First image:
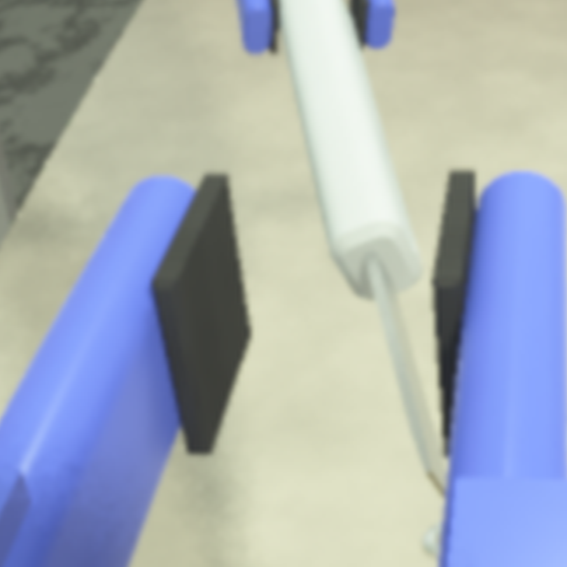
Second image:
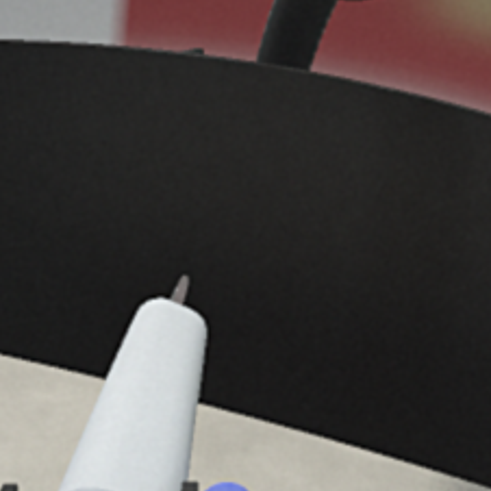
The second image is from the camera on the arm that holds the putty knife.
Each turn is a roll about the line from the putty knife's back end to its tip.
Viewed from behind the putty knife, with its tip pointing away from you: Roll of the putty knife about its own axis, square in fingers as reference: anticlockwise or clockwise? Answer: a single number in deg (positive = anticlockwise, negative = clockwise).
-25.8
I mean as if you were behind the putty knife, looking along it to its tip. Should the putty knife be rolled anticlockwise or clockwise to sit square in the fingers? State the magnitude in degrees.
25.8° anticlockwise
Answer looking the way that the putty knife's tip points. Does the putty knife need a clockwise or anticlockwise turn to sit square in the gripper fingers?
Anticlockwise
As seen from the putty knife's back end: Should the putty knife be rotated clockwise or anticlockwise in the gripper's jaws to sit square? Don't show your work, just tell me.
Anticlockwise
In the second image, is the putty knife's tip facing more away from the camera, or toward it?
Away
